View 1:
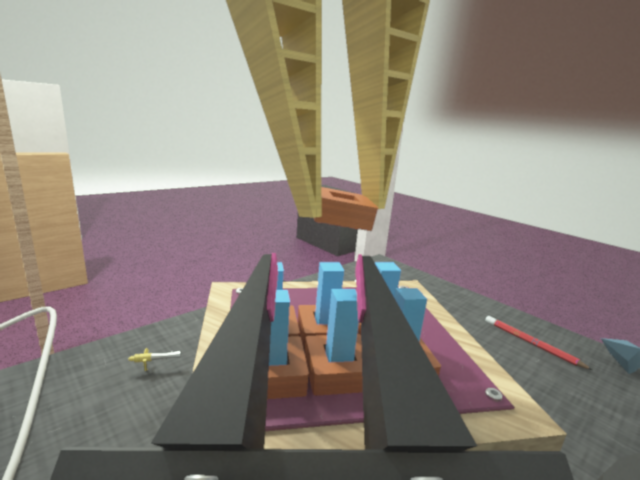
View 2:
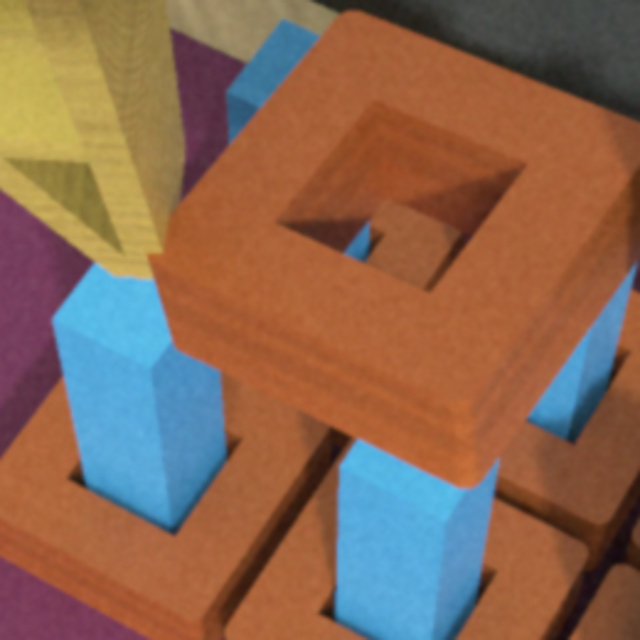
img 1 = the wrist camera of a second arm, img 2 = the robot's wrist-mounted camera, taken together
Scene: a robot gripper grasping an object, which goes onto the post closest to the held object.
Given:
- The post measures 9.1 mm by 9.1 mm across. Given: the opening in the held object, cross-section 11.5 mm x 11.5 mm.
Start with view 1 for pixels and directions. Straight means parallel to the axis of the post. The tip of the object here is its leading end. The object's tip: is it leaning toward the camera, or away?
toward
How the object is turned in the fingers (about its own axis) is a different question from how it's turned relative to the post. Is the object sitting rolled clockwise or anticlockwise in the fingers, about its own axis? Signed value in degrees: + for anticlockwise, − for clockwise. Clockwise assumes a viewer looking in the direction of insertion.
-29.4
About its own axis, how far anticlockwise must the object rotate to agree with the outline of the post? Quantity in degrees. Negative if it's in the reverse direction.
3.0
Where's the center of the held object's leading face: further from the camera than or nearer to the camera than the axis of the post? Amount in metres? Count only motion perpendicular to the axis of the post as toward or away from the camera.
0.001 m further
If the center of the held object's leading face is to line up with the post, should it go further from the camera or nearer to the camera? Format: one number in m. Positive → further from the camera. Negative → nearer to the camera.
-0.001
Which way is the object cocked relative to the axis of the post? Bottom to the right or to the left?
Left
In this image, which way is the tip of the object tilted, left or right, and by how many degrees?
Left, 7.5 degrees
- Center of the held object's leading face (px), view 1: (338, 218)
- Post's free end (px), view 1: (331, 266)
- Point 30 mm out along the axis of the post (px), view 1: (337, 199)
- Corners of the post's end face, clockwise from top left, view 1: (319, 262), (339, 262), (344, 270), (323, 270)
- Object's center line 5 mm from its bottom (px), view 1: (341, 207)
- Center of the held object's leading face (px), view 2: (413, 289)
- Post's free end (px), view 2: (422, 447)
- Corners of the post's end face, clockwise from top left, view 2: (399, 376), (504, 429), (446, 521), (339, 466)
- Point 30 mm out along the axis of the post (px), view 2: (444, 213)
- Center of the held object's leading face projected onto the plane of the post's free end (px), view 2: (400, 448)
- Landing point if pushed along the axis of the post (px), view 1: (334, 265)
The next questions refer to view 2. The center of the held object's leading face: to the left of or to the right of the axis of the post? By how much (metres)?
0.002 m left
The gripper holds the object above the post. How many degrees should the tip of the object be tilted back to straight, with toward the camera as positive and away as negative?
-3.3°
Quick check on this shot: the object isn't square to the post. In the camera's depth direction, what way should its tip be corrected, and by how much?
Away from the camera, 3.3°
